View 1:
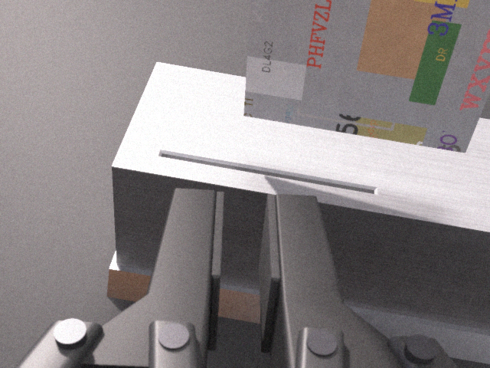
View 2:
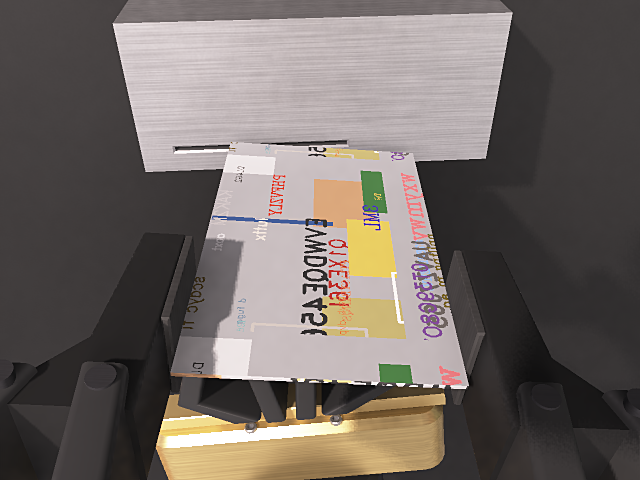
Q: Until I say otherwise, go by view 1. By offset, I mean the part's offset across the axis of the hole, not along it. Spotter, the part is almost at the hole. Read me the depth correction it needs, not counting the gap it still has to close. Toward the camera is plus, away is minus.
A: +7.4 mm

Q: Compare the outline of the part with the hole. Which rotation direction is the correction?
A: Counterclockwise

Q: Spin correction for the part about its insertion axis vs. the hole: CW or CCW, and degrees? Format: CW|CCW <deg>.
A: CCW 4

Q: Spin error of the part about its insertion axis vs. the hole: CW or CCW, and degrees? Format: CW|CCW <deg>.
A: CW 4

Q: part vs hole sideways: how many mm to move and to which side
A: 17.8 mm, left

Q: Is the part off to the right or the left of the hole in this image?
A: The right

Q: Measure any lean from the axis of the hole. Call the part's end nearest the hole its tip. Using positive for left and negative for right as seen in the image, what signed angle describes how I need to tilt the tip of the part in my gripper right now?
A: 4°
